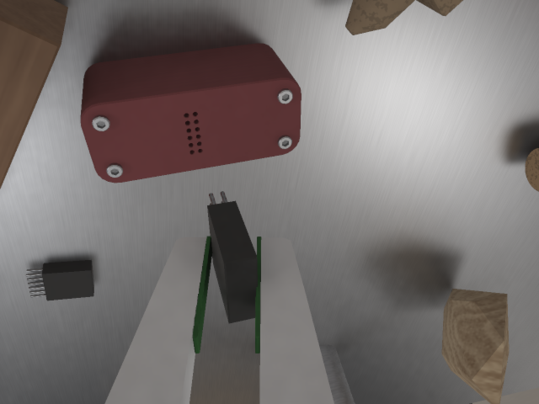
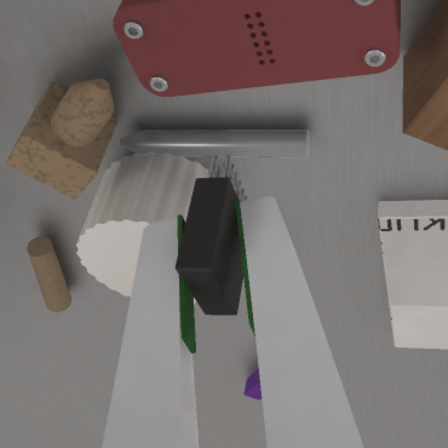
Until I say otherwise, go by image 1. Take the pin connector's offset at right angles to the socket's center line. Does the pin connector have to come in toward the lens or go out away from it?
out

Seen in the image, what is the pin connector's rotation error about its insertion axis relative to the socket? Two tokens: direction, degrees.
clockwise 2

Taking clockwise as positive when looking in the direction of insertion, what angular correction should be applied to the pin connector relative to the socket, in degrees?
-2°

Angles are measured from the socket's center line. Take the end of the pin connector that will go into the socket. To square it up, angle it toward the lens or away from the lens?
Toward the lens

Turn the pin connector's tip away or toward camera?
toward
